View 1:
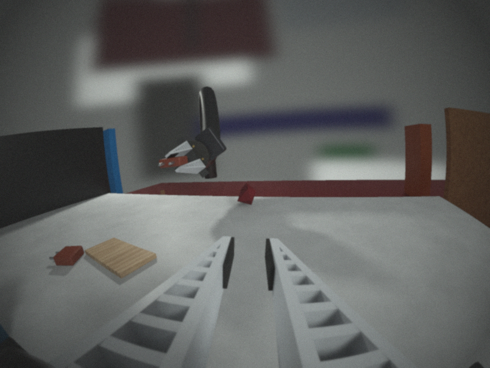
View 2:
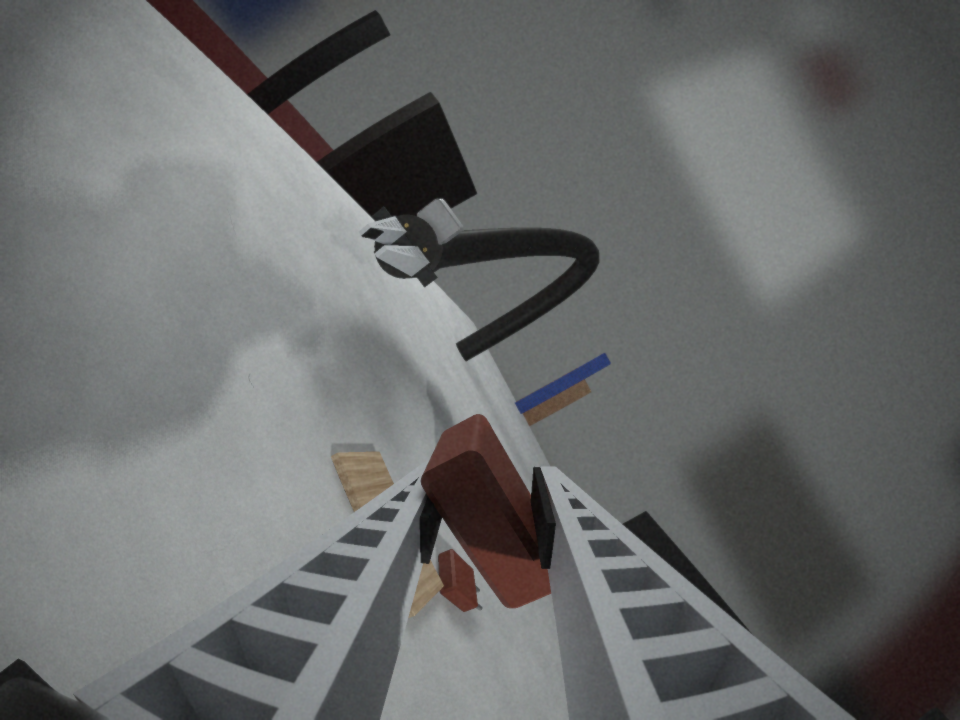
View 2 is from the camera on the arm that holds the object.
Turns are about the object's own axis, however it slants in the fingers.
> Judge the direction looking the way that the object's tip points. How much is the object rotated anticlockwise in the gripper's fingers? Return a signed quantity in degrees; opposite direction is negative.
31

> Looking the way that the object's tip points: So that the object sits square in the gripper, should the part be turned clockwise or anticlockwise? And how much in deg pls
31° clockwise

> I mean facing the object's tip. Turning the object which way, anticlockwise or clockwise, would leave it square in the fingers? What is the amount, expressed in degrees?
31° anticlockwise

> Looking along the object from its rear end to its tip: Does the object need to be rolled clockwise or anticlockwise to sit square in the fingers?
clockwise
